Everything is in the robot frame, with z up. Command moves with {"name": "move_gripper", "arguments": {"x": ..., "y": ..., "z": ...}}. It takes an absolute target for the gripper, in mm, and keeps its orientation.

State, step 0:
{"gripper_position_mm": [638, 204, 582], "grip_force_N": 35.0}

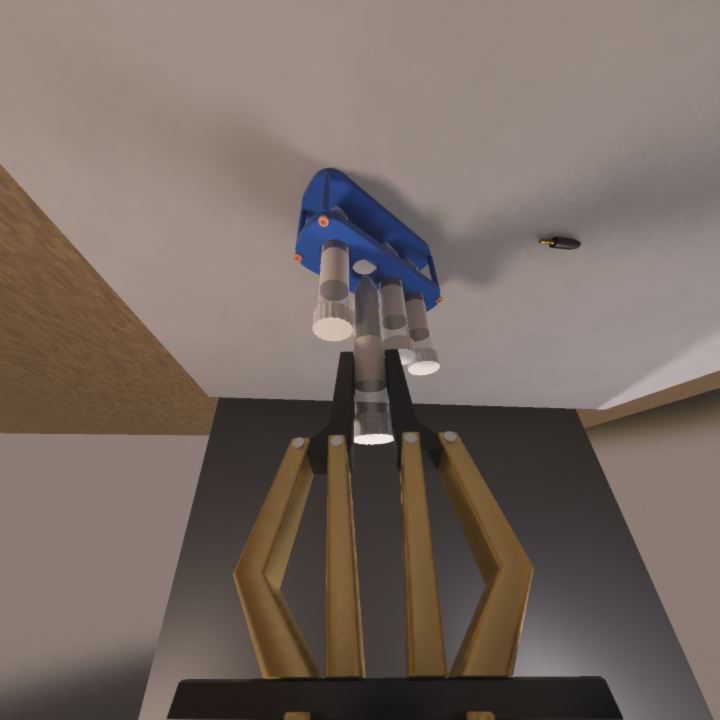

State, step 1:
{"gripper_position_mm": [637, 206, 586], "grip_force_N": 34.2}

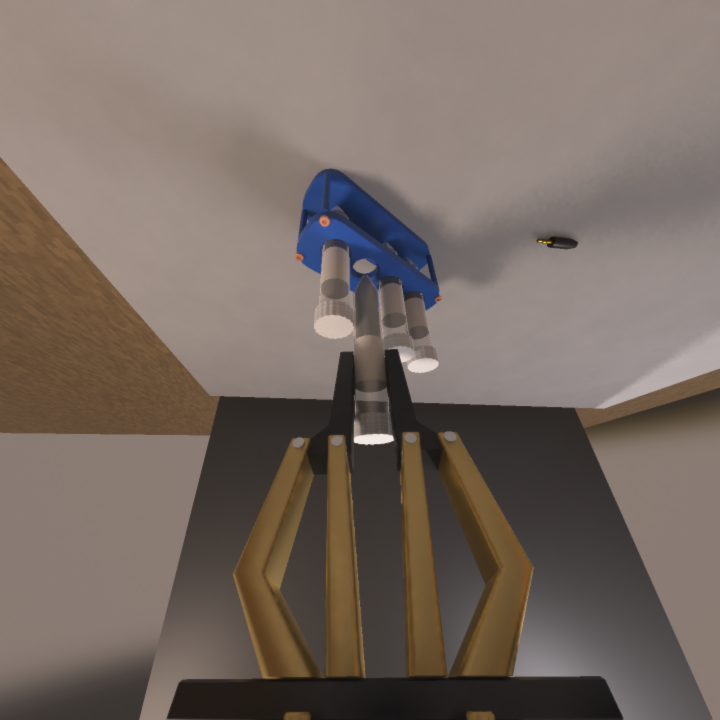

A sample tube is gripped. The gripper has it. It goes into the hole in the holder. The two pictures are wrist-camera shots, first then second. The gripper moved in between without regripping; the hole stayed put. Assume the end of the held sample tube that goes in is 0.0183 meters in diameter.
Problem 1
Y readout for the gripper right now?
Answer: 206 mm
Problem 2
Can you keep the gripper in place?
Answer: {"name": "move_gripper", "arguments": {"x": 637, "y": 206, "z": 586}}
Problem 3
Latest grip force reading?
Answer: 34.2 N
